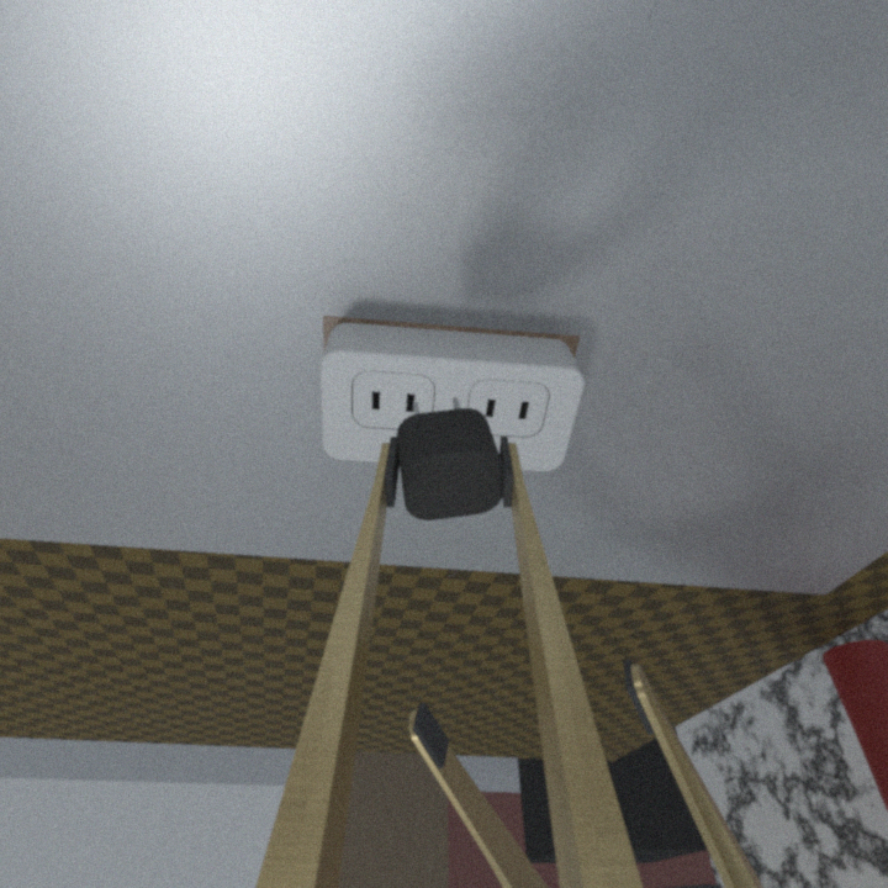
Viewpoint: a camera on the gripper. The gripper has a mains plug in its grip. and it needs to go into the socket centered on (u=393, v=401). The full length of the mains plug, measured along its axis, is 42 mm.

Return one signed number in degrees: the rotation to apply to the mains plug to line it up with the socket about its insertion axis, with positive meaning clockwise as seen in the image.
9
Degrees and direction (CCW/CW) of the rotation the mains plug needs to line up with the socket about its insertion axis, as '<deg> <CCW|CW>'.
9 CW
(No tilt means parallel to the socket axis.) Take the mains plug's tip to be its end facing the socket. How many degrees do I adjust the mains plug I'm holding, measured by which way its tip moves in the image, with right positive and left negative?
5°
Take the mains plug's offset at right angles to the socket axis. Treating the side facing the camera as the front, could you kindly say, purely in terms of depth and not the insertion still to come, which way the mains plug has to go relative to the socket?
Toward the back
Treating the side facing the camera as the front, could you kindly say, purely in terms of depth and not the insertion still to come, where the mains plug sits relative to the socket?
In front of it
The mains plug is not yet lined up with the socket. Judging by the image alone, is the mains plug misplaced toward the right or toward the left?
Toward the right
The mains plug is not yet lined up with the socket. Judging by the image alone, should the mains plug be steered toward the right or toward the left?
Toward the left
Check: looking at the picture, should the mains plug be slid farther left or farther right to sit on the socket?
Farther left
